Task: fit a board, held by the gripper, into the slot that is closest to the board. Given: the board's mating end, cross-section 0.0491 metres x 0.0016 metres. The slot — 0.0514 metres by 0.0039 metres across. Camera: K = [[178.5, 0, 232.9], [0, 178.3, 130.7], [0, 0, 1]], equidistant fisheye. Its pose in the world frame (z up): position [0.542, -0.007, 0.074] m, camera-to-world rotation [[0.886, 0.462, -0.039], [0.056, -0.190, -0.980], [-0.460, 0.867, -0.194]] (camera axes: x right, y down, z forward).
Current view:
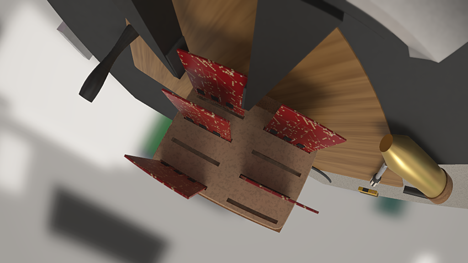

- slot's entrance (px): (219, 106)
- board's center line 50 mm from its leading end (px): (213, 76)
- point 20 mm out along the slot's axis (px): (218, 98)
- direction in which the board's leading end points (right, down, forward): [0.00, 0.22, 0.97]
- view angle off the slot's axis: 21°
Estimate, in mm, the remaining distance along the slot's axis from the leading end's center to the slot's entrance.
Unclear at this size: probably 3 to 21 mm. A closer look would settle it.
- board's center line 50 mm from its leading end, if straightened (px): (214, 77)
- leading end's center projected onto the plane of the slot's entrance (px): (220, 107)
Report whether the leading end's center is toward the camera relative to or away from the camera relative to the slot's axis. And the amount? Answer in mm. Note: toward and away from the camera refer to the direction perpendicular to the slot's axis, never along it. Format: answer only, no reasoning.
toward, 1.0 mm
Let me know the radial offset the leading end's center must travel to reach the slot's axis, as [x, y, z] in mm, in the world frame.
[-0.7, 0.0, -0.8]
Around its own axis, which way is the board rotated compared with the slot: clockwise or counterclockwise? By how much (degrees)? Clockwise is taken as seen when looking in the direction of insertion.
0°
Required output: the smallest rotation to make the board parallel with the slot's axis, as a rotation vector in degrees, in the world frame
[0, 0, 0]
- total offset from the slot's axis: 1.0 mm
